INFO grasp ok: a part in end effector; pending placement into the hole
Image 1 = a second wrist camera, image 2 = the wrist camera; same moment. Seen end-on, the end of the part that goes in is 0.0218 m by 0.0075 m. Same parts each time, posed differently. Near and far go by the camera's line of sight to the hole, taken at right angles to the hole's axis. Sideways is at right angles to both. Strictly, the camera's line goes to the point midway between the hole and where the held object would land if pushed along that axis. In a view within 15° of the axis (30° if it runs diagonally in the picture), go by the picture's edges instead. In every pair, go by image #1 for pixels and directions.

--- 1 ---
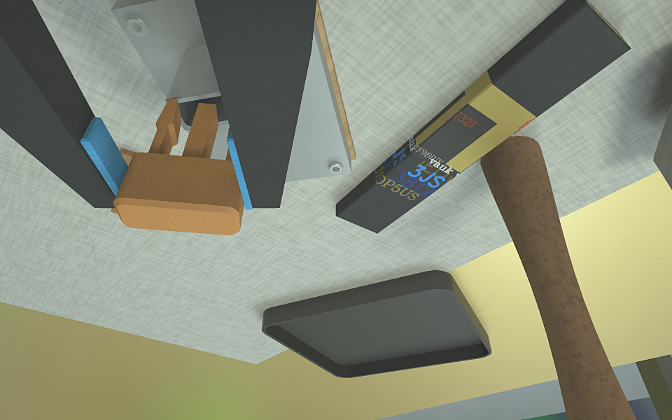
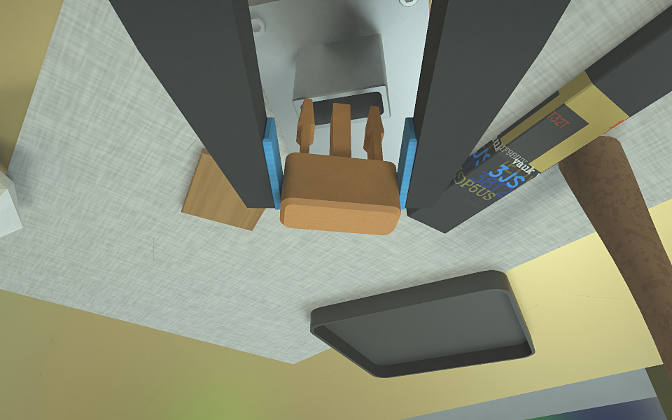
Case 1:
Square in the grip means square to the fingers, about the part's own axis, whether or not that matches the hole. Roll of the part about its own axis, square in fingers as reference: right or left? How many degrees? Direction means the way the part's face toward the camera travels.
8° right
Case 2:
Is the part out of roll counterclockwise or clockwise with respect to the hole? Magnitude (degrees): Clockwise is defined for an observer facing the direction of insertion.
19° clockwise
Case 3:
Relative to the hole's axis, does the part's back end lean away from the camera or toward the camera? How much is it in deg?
0°
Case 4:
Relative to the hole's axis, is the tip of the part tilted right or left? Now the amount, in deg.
0°
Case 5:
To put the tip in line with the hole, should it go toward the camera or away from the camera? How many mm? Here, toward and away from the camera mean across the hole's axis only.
2 mm away
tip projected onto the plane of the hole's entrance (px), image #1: (212, 101)

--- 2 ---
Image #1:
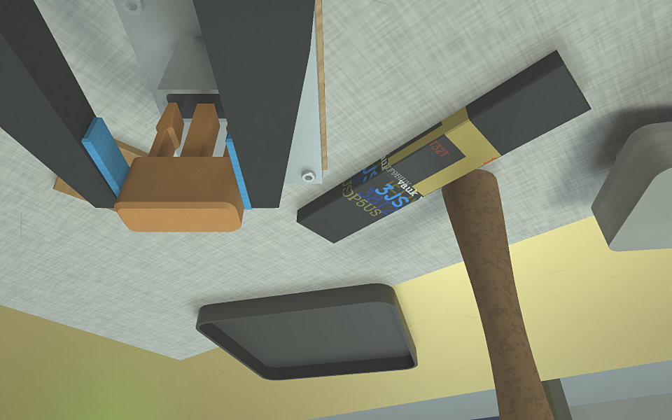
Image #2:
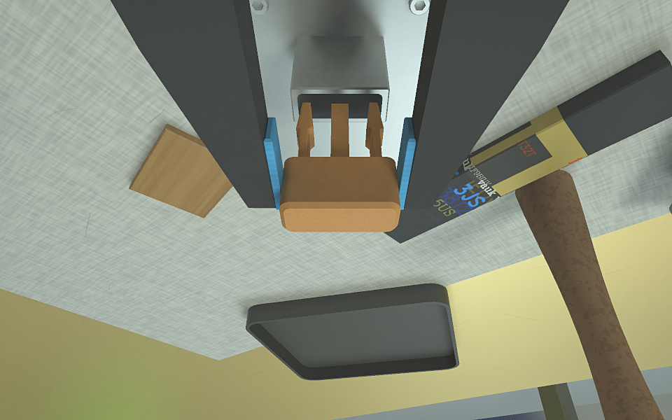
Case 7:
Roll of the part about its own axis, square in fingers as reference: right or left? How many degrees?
0°
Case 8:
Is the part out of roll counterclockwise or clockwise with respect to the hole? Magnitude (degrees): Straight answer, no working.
0°
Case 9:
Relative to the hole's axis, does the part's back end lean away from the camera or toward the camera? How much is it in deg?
0°
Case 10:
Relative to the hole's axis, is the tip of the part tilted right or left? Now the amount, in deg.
0°
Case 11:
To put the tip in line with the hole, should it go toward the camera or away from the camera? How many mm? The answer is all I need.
0 mm
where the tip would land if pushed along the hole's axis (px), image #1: (211, 106)

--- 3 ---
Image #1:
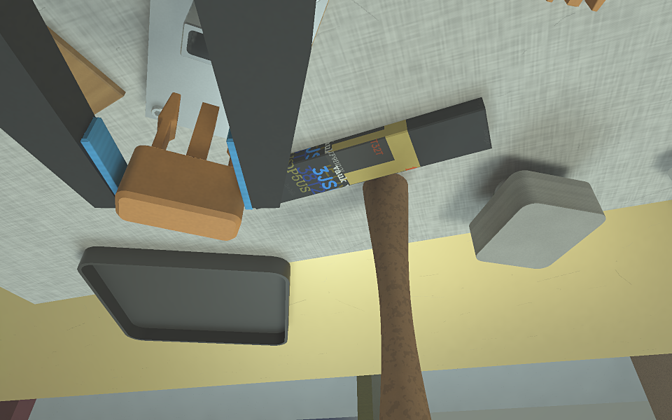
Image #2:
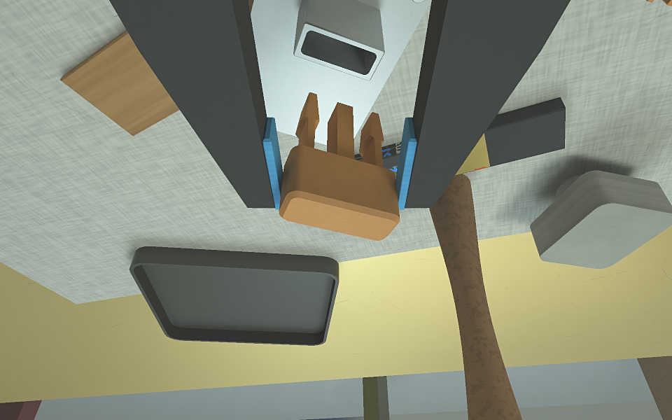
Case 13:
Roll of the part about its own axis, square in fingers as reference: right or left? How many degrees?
21° right
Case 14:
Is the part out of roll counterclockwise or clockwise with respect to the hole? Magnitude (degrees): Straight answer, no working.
0°
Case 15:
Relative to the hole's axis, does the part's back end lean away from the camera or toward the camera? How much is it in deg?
0°
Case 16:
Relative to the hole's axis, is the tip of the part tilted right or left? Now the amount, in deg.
0°
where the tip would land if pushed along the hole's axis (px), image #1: (226, 54)
